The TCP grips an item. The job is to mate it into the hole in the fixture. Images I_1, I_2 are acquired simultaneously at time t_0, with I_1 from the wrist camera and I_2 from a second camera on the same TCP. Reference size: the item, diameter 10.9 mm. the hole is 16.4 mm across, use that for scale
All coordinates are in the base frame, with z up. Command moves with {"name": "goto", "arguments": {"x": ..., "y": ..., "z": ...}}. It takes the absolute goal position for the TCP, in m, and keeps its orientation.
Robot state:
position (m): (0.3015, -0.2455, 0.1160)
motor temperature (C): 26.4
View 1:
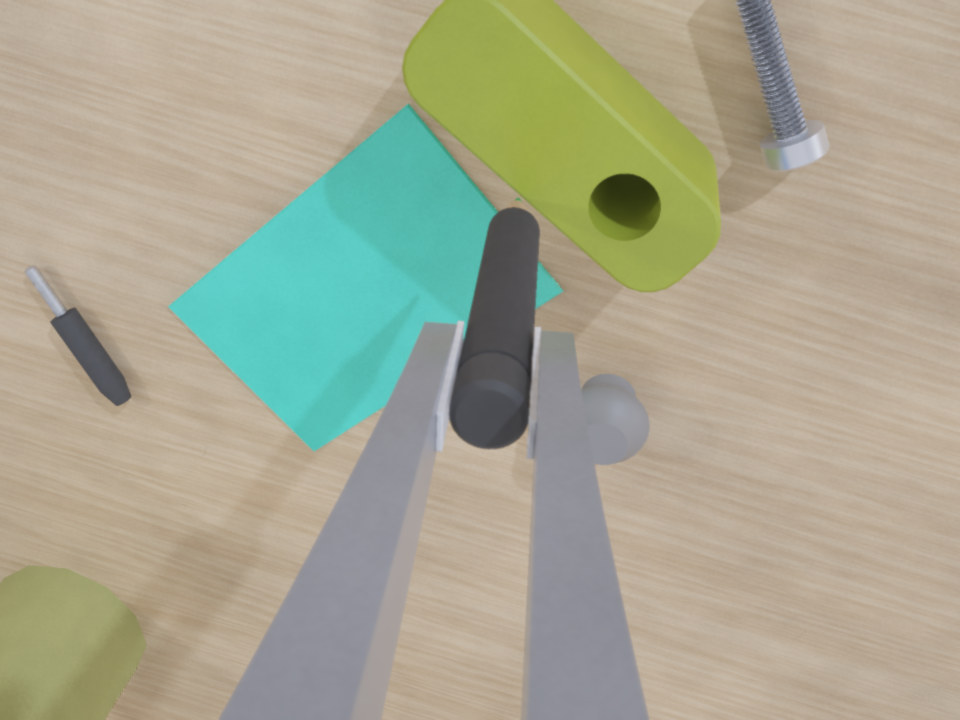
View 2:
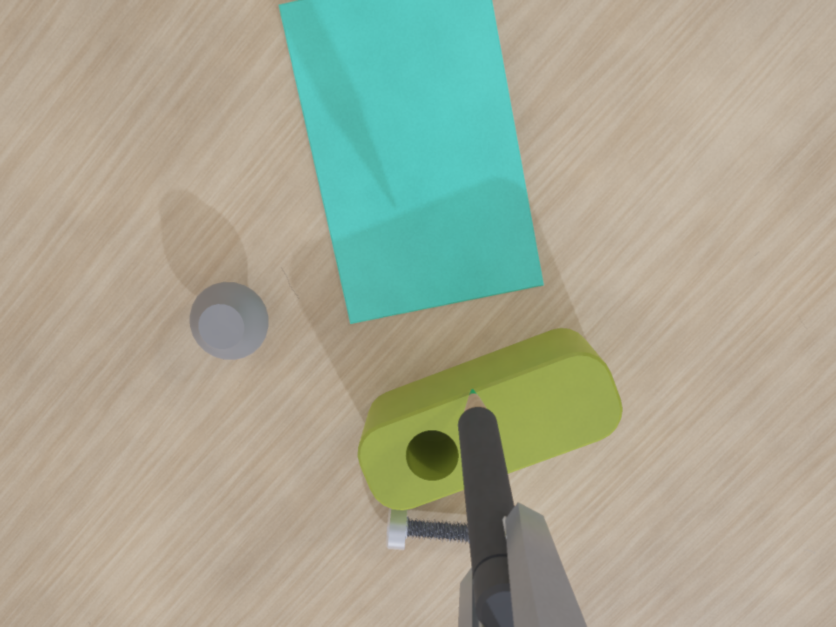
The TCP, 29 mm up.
{"name": "goto", "arguments": {"x": 0.3015, "y": -0.2455, "z": 0.1450}}
